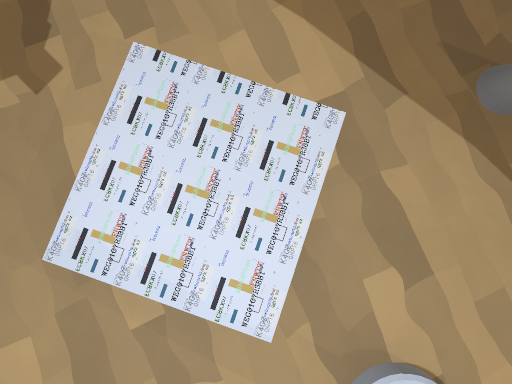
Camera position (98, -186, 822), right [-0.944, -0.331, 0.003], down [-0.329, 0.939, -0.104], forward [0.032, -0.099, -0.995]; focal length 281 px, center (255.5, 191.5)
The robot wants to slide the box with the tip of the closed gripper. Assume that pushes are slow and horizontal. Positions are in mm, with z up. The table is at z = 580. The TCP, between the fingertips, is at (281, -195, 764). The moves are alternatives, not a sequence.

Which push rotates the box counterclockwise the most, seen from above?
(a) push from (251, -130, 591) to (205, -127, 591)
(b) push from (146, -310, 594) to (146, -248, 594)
(a)

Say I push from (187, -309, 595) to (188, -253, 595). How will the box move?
It slides, and turns counterclockwise by about 10° (seen from above).

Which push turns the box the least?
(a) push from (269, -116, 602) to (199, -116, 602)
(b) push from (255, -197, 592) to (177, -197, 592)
(b)

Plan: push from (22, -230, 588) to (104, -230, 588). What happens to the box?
It slides, and turns counterclockwise by about 10° (seen from above).

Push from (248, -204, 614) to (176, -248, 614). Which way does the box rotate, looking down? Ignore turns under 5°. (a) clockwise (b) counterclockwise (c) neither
a

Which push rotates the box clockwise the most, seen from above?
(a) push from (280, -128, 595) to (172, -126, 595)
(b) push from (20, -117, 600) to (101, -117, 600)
(b)

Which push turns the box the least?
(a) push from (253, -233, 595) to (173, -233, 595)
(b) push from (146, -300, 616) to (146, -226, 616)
(b)
